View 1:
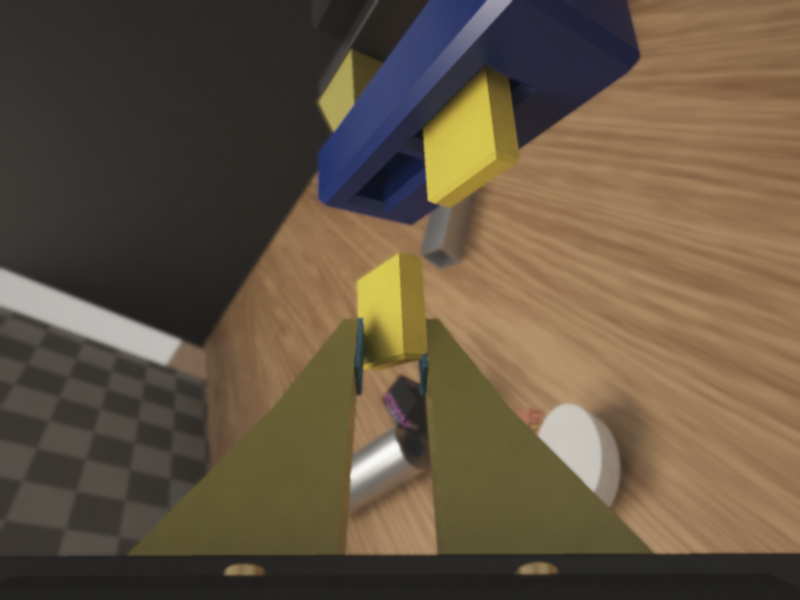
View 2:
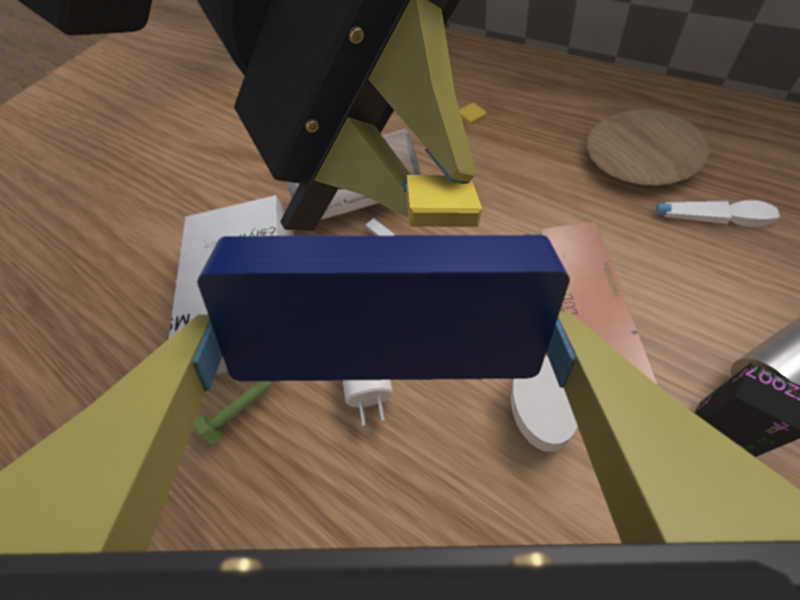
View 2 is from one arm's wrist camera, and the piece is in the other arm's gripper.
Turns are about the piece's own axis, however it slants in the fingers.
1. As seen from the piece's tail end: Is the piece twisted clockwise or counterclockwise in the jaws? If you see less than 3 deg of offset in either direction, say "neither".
clockwise
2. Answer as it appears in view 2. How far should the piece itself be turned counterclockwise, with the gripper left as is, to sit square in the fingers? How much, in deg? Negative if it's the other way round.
-30
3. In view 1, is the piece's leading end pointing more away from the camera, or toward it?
away
